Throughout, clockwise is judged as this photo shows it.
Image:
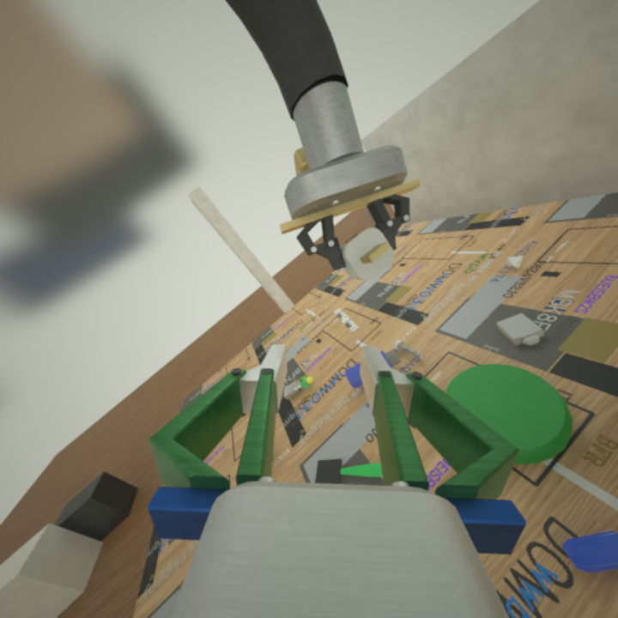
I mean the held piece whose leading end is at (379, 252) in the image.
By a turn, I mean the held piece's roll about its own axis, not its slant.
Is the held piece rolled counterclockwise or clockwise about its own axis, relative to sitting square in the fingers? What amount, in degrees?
18° counterclockwise
